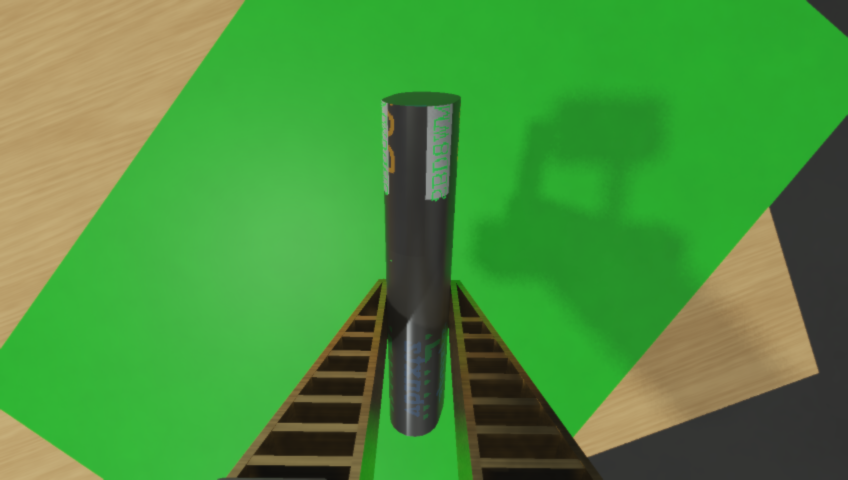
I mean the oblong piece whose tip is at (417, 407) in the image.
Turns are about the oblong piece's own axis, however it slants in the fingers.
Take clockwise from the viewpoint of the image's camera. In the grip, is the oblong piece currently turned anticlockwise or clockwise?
Clockwise
